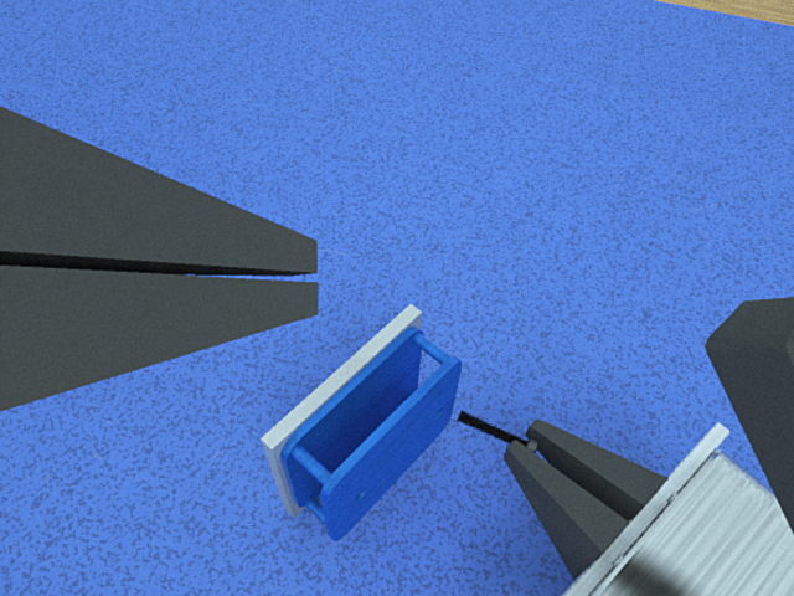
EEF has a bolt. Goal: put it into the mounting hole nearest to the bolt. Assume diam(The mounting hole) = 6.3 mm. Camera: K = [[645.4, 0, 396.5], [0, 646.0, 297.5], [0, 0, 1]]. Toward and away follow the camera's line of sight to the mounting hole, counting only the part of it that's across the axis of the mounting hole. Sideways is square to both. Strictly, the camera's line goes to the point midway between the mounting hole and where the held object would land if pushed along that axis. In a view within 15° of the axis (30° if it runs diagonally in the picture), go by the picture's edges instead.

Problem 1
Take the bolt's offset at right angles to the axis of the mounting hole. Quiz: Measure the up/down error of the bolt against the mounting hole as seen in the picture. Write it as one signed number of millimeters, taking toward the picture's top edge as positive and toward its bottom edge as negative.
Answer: +5.2 mm
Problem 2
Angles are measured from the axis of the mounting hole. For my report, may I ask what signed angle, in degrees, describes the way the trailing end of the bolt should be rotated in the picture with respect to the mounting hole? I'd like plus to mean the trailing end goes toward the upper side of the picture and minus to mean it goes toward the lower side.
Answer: -14.3°
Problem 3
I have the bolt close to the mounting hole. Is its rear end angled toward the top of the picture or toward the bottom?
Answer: Top
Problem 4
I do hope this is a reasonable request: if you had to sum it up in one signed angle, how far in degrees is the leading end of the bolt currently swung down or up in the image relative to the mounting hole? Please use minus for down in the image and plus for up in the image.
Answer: -14.3°
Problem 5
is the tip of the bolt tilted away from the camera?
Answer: no
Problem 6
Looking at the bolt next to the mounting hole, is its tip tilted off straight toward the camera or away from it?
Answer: Its tip is tilted off toward the camera.
